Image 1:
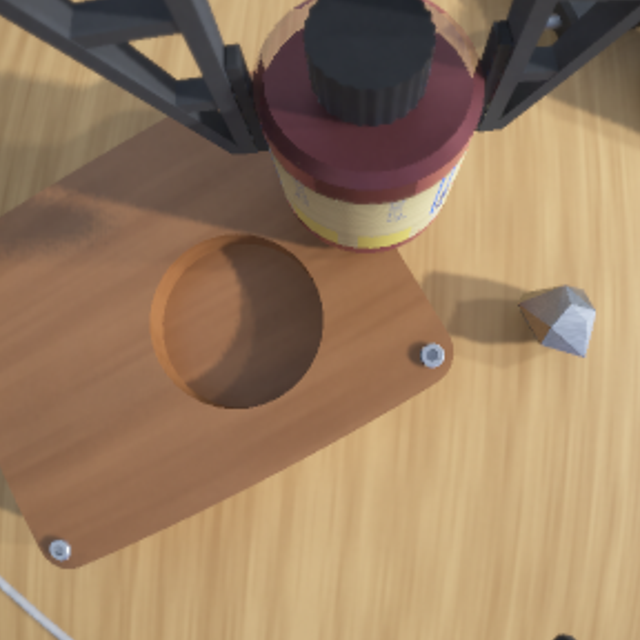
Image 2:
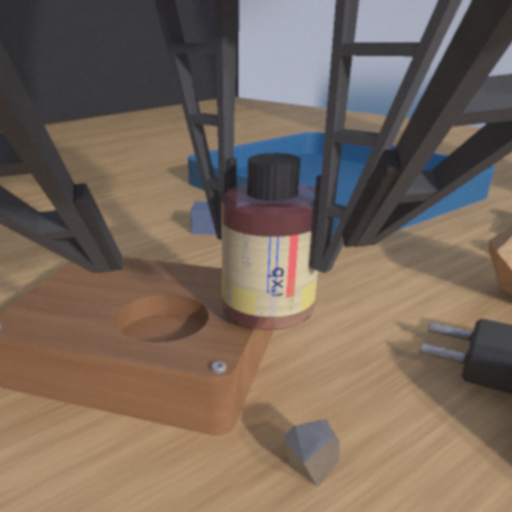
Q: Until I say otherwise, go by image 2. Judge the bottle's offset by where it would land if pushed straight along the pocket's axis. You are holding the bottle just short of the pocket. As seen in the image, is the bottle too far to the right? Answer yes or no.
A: Yes
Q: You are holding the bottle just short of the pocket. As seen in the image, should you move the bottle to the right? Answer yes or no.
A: No
